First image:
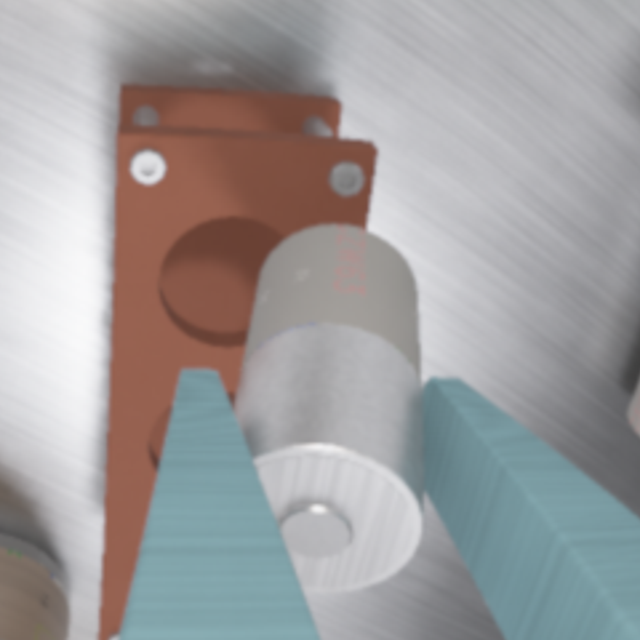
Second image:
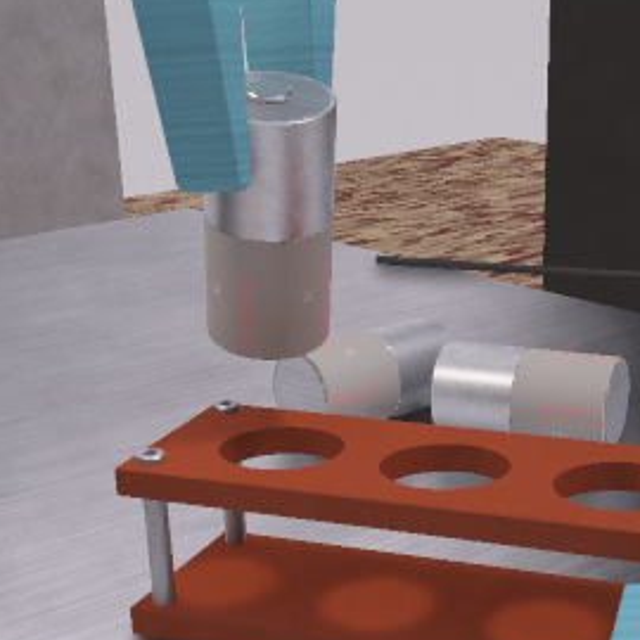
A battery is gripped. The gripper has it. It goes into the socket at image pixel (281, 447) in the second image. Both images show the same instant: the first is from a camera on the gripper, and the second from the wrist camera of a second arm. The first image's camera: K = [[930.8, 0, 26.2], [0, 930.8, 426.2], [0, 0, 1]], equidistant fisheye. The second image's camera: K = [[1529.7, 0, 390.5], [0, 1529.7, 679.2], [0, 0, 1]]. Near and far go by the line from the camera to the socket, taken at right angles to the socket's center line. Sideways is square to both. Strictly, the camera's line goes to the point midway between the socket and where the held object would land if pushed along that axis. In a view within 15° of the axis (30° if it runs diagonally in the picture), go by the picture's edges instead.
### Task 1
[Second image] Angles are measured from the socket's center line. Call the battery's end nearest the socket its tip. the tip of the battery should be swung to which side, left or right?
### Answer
right
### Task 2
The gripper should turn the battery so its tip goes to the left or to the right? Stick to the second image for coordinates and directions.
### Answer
So the tip goes to the right.
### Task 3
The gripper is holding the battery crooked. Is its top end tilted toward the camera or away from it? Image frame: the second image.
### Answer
toward
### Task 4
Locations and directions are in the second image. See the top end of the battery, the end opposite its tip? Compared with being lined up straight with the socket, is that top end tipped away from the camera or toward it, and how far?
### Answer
Toward the camera, 14 degrees.
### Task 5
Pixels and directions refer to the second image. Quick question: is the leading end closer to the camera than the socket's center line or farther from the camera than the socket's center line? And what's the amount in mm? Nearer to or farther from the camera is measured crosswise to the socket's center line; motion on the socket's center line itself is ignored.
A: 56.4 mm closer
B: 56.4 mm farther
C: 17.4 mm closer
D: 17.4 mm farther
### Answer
D
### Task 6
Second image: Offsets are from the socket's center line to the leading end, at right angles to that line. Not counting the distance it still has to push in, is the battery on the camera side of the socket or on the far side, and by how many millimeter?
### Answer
On the far side, 17.4 mm.
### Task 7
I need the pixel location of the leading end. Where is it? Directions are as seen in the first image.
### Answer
x=338, y=294
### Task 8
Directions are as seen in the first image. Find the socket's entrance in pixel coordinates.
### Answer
x=230, y=284
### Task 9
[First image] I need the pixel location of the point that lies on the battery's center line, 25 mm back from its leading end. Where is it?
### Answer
x=330, y=393
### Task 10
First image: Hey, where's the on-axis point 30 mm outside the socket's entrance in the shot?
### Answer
x=246, y=367
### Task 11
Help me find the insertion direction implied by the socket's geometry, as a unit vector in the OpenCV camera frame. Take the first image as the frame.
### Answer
[0.11, -0.56, 0.82]
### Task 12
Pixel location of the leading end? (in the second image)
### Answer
x=268, y=329
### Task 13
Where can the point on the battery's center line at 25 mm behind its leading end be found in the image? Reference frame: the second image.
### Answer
x=268, y=218
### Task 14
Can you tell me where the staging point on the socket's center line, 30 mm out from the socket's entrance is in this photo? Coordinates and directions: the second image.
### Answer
x=273, y=303
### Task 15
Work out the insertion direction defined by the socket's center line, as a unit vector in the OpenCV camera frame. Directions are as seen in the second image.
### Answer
[0.02, 0.88, 0.47]
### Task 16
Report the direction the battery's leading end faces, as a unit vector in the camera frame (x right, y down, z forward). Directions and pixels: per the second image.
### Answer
[-0.06, 0.74, 0.67]
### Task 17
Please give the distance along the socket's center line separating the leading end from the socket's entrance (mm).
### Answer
20.2
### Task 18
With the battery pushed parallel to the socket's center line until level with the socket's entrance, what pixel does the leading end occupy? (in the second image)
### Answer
x=273, y=421
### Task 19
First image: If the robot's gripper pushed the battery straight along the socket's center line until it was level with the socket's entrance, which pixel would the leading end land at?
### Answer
x=317, y=244
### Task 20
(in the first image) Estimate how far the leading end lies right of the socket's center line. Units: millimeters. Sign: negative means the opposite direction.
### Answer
17.2
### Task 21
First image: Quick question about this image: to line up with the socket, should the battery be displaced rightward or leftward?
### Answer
It should be displaced leftward.
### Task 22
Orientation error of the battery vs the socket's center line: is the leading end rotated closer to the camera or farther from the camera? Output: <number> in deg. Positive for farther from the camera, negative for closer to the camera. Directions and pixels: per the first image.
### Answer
-4
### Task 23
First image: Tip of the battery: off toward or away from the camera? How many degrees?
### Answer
Toward, 4°
